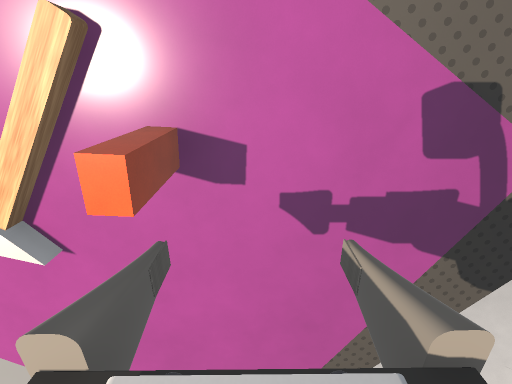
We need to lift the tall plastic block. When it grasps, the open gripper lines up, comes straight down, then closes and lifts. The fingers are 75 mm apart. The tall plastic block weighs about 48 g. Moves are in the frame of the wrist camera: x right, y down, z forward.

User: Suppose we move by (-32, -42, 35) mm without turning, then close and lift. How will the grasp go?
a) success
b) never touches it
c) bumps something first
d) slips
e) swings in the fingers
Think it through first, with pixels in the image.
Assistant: Open fingertips: (134, 164) and (265, 163)
Their height above the table: 49 mm
Way in: a finger hits the tall plastic block at (104, 197).
Answer: c
